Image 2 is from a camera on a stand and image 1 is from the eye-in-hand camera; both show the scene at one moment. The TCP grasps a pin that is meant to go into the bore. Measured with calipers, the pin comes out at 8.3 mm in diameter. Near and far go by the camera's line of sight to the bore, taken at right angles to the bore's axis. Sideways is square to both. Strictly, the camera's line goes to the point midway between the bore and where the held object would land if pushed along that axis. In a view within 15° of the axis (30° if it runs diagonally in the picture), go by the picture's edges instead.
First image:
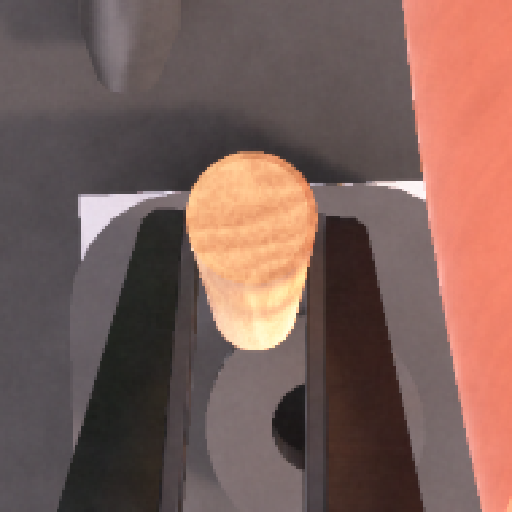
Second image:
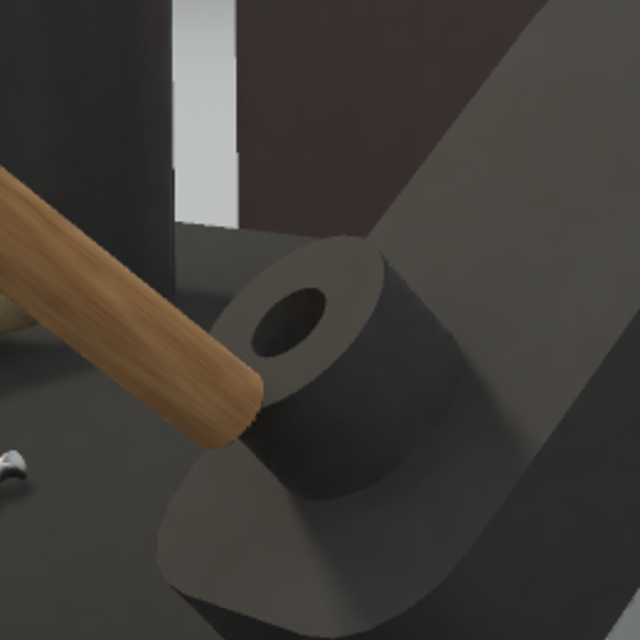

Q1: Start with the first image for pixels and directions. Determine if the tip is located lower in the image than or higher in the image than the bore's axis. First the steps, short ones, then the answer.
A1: Tip at x=254, y=307, bore at x=315, y=427
Gap along the axis ≈ 2.2 mm
Pushed straight in, it lands at x=254, y=306
Its miss has a component of 120.8 px toward the top of the picture
Scale that way ≈ 10.4 px/mm
Offset = 120.8 / 10.4 = 11.6 mm
Answer: Higher
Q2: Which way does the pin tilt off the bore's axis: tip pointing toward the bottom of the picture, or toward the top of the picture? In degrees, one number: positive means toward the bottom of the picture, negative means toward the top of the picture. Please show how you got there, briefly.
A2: Tip at x=254, y=307
50 mm back along its center line: x=252, y=249
If it were straight, that would be at x=250, y=338
The difference has a component of 88.9 px toward the top of the picture
At about 14.22 px/mm, that's 88.9 / 14.22 = 6.3 mm
Its back end leans asin(6.3 / 50) = 7° that way, so its tip points toward the bottom of the picture
Answer: 7
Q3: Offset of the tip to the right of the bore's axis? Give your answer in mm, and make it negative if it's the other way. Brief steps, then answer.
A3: Tip at x=254, y=307, bore at x=315, y=427
Gap along the axis ≈ 2.2 mm
Pushed straight in, it lands at x=254, y=306
Its miss has a component of 59.2 px to the left
Scale that way ≈ 10.06 px/mm
Offset = 59.2 / 10.06 = 5.9 mm
Answer: -5.9
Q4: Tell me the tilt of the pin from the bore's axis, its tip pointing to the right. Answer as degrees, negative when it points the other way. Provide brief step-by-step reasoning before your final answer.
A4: Tip at x=254, y=307
50 mm back along its center line: x=252, y=249
If it were straight, that would be at x=250, y=338
The difference has a component of 2.7 px to the right
At about 13.84 px/mm, that's 2.7 / 13.84 = 0.2 mm
Its back end leans asin(0.2 / 50) = 0° that way
Answer: 0
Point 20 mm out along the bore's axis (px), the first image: x=321, y=452
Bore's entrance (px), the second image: x=288, y=322
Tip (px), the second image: x=232, y=413
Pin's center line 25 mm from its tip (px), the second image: x=37, y=258
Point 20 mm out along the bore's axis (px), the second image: x=159, y=178
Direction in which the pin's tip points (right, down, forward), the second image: [0.63, 0.55, 0.55]
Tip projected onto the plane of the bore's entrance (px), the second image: x=246, y=428
